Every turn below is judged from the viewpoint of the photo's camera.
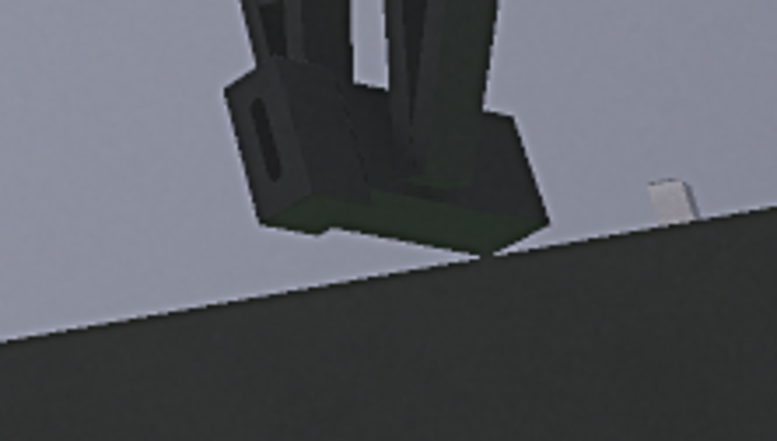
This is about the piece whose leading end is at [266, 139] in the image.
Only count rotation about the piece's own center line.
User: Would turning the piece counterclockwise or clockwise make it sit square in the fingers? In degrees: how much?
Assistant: clockwise, 18.0°
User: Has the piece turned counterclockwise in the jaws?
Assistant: yes
